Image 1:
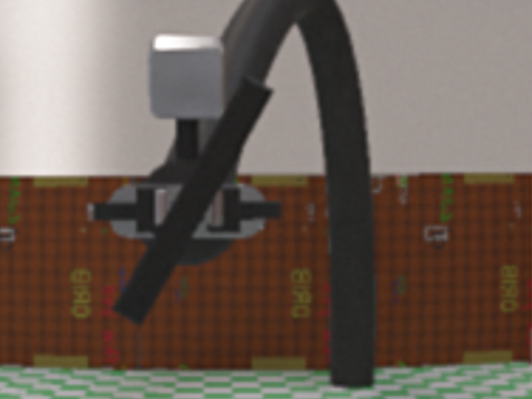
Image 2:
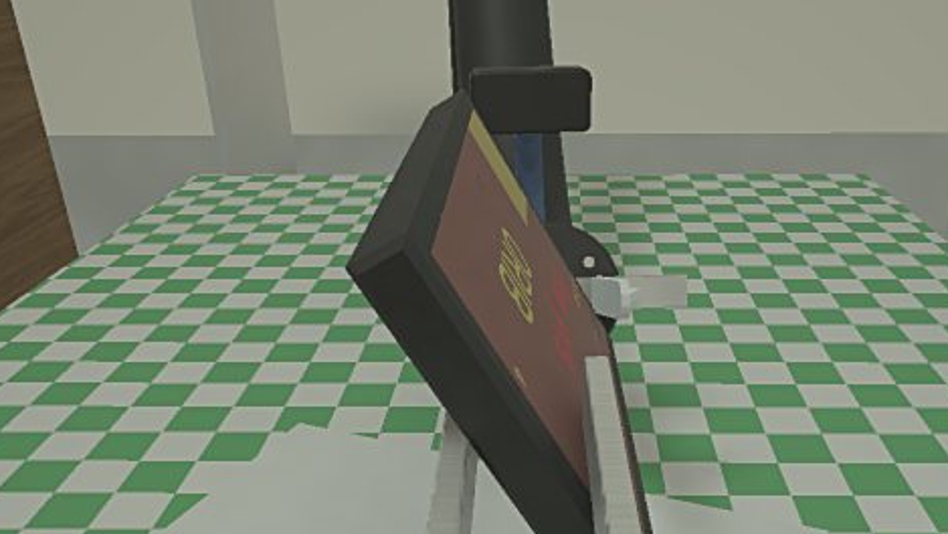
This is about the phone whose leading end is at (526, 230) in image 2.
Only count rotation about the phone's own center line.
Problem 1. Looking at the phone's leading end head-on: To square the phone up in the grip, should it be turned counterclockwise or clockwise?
Counterclockwise
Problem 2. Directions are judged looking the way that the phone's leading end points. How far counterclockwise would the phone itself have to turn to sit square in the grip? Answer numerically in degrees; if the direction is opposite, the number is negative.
-30
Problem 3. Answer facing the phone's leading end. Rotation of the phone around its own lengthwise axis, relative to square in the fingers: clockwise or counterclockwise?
Clockwise
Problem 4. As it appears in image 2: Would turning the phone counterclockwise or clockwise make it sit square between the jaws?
Clockwise
